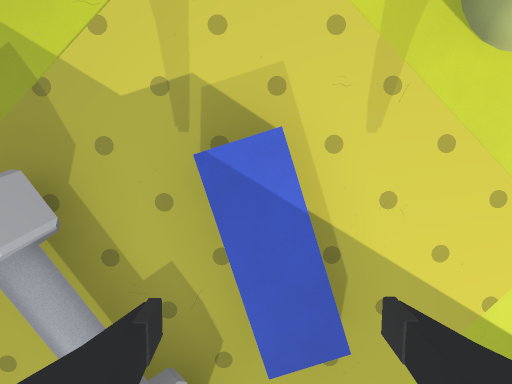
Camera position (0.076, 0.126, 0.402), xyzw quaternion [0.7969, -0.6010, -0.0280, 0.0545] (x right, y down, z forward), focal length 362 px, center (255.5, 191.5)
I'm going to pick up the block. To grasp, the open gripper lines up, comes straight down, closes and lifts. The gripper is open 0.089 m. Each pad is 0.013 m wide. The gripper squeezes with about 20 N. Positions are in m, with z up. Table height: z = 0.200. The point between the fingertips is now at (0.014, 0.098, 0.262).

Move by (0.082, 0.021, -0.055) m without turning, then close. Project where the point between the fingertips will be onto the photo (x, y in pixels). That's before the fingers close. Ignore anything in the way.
(270, 116)

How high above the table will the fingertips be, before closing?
0.007 m

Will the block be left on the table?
Yes.

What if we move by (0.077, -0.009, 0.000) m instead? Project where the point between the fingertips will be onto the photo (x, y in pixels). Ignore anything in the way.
(352, 137)

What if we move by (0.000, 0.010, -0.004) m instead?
(250, 306)

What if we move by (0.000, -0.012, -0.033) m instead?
(291, 292)

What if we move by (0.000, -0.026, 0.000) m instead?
(334, 332)

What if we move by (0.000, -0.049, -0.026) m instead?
(365, 316)

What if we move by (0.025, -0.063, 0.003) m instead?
(442, 302)

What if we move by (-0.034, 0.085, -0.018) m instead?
(69, 318)
